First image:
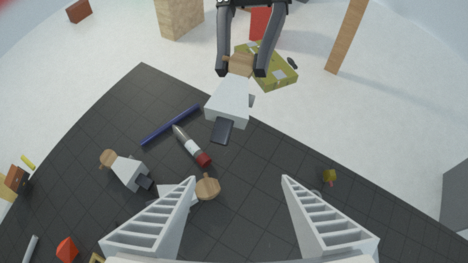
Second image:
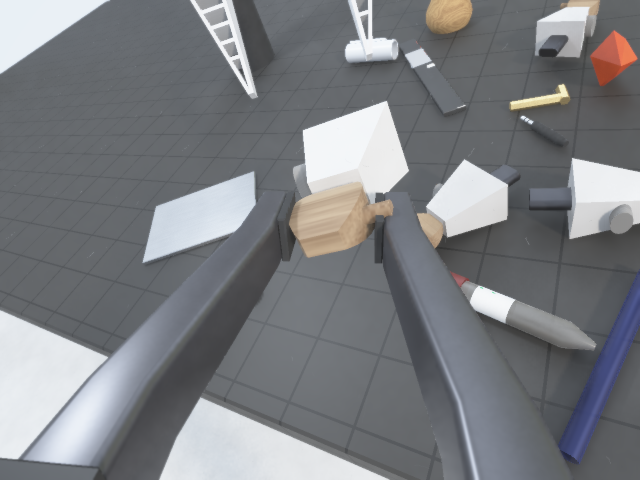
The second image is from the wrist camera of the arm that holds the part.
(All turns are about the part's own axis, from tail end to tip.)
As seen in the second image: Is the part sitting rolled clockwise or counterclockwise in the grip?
counterclockwise
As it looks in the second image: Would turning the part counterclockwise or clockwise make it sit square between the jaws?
clockwise
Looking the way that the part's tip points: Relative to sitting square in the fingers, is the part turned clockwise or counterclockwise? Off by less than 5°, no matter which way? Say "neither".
counterclockwise
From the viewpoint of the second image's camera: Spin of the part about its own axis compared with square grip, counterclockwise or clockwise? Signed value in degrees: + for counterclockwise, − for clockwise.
20
